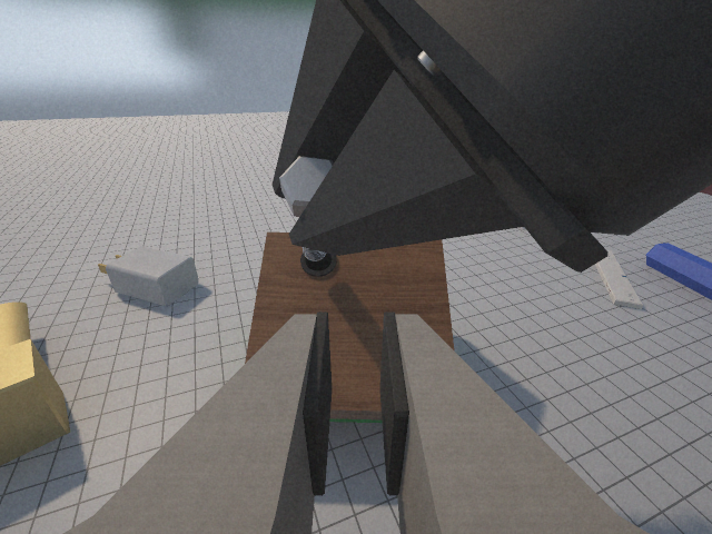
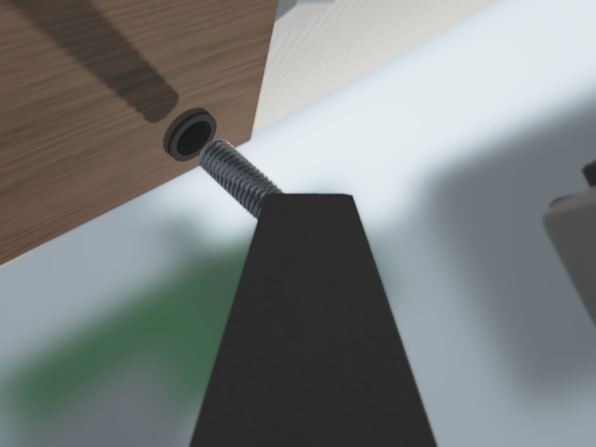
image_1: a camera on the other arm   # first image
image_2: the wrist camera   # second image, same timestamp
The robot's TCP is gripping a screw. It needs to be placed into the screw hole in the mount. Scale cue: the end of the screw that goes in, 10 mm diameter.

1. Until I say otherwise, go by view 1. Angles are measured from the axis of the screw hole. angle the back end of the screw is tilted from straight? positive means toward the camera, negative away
+9.7°

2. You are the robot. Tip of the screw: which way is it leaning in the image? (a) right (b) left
b

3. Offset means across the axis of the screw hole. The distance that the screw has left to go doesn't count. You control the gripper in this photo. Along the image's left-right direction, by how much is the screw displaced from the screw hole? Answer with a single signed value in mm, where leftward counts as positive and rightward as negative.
+0.8 mm
